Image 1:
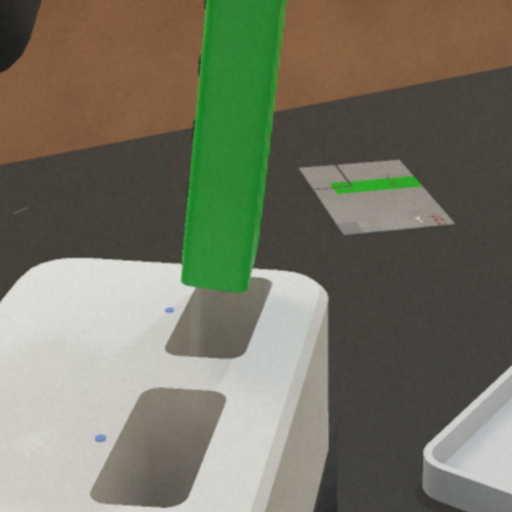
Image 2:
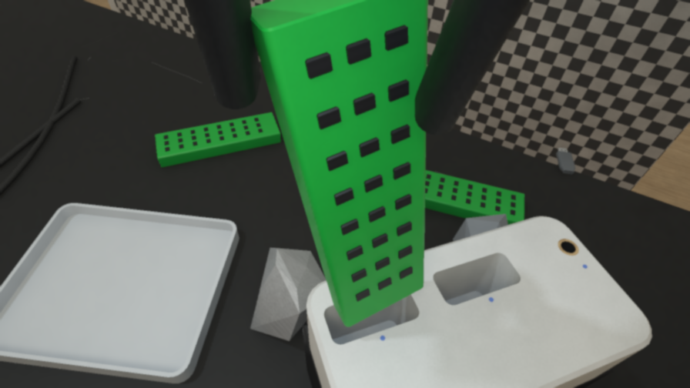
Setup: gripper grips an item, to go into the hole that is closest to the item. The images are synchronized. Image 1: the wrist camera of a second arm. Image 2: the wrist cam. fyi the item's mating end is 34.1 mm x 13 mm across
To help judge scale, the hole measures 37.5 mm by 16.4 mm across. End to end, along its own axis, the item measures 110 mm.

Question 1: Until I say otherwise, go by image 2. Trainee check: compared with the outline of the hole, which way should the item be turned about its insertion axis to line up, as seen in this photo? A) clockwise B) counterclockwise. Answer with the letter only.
A
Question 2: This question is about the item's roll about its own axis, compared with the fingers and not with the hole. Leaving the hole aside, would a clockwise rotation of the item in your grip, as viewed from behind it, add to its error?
No
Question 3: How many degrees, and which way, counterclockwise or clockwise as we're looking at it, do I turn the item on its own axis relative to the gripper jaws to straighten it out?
29 degrees clockwise
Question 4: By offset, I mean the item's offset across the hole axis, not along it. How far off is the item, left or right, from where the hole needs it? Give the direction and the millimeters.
1.1 mm right
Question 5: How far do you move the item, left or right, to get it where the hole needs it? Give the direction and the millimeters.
1.1 mm left
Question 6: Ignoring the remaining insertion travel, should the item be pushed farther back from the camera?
No.
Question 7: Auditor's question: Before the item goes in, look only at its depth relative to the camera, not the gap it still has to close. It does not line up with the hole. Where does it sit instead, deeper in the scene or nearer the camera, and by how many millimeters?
Deeper in the scene, 1.9 mm
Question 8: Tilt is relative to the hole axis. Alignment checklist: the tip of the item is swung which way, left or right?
right
